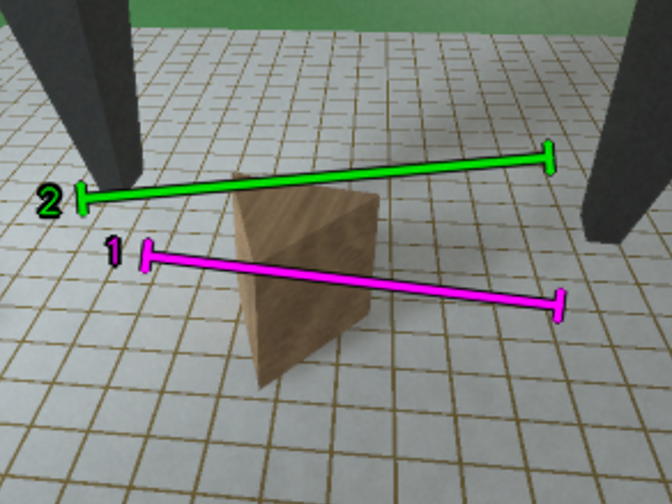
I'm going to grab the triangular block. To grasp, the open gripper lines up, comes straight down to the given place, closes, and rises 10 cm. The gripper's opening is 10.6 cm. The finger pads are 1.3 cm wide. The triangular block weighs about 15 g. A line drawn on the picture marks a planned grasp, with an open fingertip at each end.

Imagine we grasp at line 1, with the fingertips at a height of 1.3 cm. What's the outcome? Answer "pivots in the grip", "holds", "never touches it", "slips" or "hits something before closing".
holds
